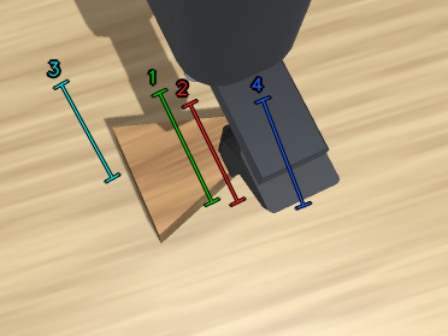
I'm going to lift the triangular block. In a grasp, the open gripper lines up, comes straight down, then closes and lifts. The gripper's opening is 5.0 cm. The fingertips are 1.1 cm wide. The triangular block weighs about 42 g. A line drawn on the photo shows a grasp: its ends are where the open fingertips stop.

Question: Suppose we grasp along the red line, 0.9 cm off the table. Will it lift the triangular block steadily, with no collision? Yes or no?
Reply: Yes
